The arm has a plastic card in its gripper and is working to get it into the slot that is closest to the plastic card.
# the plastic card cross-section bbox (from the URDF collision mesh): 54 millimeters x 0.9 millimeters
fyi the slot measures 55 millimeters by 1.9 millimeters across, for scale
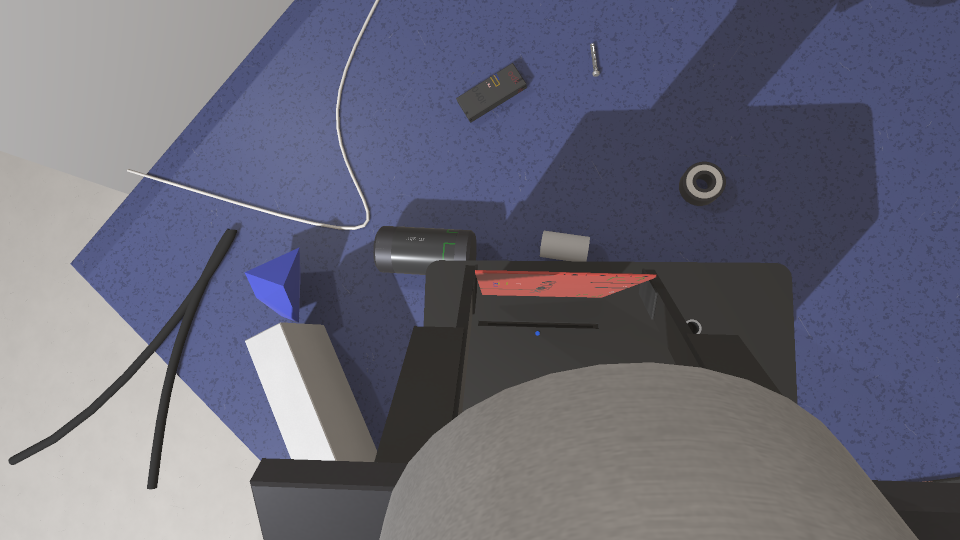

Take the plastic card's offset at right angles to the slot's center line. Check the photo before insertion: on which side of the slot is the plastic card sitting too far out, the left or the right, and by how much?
The right, 2 mm
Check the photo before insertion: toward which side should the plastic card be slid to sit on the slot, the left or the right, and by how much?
The left, 2 mm
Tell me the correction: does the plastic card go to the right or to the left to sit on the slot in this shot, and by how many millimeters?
To the left, 2 millimeters
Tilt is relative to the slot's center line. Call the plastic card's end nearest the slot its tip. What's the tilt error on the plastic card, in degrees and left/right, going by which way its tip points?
6° left
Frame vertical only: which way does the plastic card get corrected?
Toward the bottom
